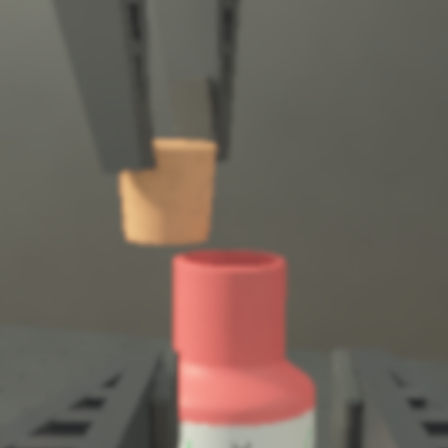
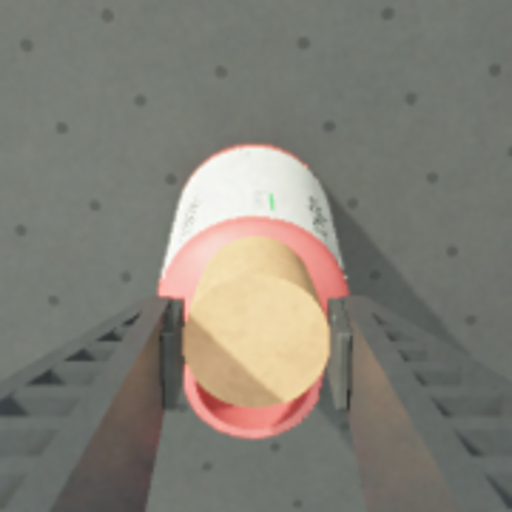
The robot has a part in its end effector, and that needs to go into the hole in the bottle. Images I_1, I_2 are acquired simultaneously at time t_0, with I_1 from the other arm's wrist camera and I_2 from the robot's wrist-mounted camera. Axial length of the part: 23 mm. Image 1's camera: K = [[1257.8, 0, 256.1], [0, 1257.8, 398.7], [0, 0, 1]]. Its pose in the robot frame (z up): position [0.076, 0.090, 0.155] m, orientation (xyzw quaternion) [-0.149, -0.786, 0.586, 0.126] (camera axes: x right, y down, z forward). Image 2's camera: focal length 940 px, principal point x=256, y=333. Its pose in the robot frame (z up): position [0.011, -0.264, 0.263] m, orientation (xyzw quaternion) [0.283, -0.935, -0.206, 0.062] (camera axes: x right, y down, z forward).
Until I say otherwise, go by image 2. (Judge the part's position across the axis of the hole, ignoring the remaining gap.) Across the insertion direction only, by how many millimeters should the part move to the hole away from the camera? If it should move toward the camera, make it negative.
+20 mm
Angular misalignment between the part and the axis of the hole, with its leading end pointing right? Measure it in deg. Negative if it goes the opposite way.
0.0
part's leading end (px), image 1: x=167, y=237
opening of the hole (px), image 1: x=231, y=259
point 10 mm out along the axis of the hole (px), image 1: x=231, y=218
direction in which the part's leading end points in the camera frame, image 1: [-0.02, 0.96, 0.28]
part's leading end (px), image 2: x=256, y=289
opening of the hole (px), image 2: x=253, y=378
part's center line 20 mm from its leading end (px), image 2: x=256, y=335
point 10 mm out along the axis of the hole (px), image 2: x=253, y=404
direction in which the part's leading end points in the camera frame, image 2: [0.00, -0.42, 0.91]
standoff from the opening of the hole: 3 mm
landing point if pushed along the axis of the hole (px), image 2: x=256, y=282
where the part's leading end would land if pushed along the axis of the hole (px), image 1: x=167, y=249
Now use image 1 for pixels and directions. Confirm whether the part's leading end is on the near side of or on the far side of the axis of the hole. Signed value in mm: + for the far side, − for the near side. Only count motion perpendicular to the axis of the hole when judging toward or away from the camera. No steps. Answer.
+12
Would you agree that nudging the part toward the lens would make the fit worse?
No
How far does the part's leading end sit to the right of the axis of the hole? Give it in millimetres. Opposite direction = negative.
-16
